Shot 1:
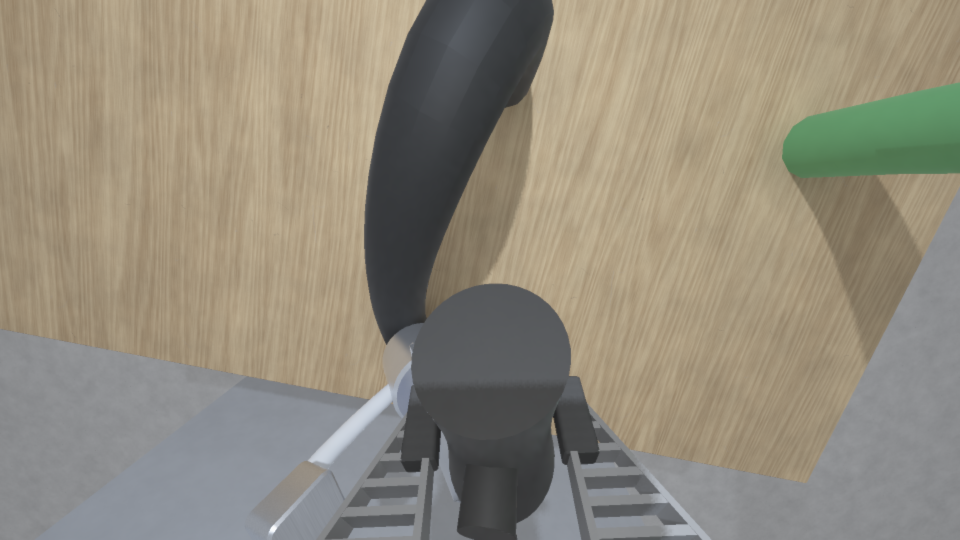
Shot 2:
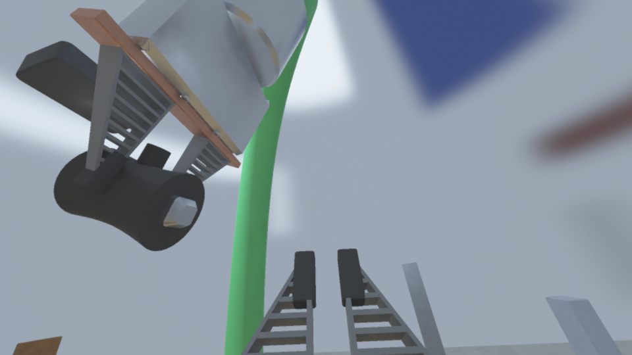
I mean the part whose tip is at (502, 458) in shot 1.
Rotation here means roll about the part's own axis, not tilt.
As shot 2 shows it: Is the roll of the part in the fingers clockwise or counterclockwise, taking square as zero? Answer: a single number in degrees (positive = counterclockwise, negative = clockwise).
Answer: 8
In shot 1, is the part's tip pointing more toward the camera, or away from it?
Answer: Away
